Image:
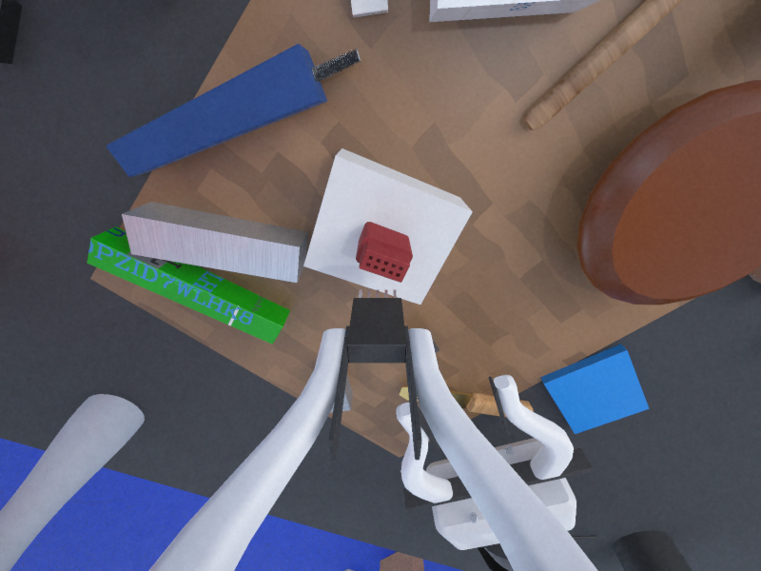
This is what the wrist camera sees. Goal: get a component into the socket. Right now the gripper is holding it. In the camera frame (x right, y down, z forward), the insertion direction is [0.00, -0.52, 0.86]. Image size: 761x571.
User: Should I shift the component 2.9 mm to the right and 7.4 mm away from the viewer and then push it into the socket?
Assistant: Not yet. That move goes the wrong way. Roll the component 21° clockwise, as seen from its rear end. Move the component 2.9 mm to the right and 7.4 mm toward the viewer. Then slide it straight in.
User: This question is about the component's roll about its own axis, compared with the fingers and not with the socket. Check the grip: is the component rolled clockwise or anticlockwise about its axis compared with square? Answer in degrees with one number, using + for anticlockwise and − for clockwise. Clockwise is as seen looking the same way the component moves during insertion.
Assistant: 0
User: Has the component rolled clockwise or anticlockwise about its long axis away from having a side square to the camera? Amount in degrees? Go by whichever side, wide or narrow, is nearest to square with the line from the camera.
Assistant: anticlockwise, 1°
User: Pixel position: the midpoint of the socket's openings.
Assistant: [384, 266]
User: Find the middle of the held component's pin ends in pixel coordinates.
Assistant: [377, 294]
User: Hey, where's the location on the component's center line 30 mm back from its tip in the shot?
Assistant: [377, 343]
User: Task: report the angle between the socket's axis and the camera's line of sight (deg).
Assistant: 28°
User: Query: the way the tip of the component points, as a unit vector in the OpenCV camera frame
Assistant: [0.00, -0.52, 0.86]
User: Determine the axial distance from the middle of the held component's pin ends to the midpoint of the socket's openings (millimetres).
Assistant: 10.5 mm
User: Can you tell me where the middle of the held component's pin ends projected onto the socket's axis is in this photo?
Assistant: [384, 278]
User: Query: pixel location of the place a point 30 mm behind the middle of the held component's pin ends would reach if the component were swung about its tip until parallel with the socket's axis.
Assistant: [377, 343]
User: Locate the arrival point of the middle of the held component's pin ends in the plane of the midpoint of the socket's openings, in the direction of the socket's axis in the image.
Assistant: [377, 281]
